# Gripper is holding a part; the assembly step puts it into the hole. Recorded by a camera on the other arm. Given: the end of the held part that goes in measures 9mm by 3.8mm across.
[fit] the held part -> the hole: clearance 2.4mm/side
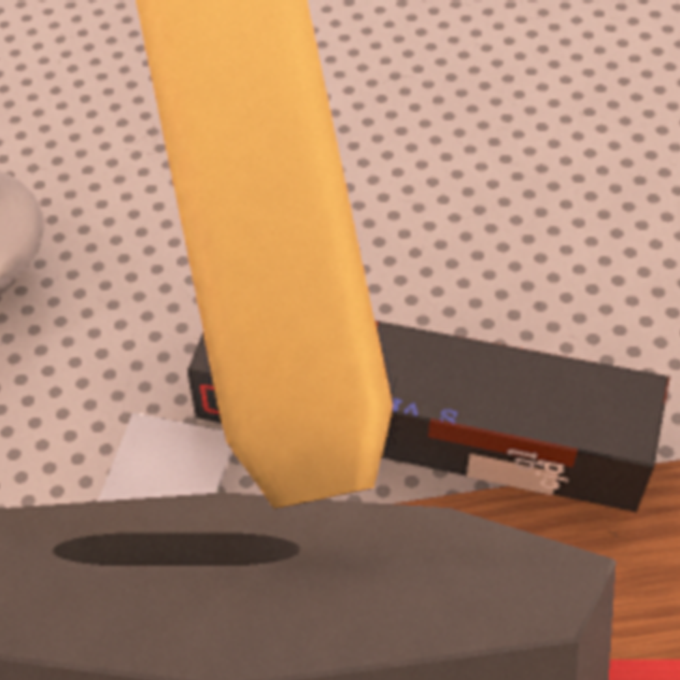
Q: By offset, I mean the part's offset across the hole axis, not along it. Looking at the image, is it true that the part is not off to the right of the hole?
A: No
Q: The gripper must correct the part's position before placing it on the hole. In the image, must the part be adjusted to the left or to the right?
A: To the left
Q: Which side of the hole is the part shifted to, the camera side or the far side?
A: The camera side, 3.4 mm.
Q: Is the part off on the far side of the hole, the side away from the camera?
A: No
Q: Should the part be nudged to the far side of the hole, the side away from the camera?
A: Yes
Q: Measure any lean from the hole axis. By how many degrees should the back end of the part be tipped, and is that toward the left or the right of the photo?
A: 12°, toward the right.
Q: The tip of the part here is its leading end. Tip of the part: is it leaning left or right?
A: Right.
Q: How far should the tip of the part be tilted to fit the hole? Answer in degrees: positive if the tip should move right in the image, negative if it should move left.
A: -12°
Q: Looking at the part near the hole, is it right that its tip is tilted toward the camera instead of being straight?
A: Yes
